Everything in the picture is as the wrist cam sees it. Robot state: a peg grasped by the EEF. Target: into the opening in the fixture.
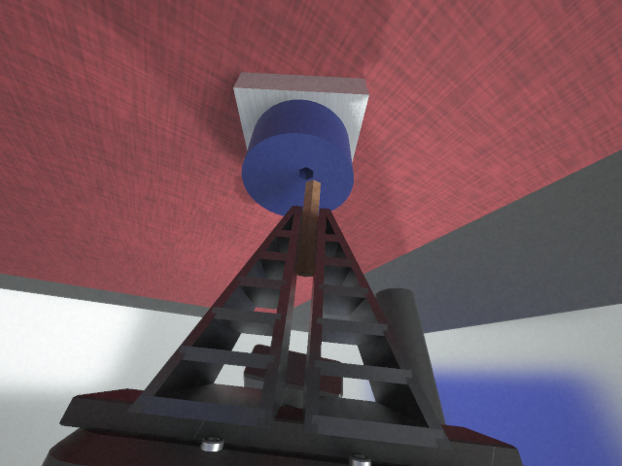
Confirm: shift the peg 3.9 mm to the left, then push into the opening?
No. Swing the peg's back end 3° to the right and 11° nearer to the camera, pivoting on its tip. Then make that move, and slide it straight in.
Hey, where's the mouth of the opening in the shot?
(305, 173)
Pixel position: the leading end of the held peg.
(313, 184)
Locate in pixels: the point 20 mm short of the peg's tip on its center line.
(309, 221)
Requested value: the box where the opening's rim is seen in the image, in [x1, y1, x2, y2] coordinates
[298, 167, 313, 179]
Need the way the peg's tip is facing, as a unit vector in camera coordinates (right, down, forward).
[0.09, -0.91, 0.40]
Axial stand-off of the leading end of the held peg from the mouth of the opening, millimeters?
7.8 mm
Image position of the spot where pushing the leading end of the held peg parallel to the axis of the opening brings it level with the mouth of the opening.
(313, 173)
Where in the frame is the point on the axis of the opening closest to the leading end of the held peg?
(305, 184)
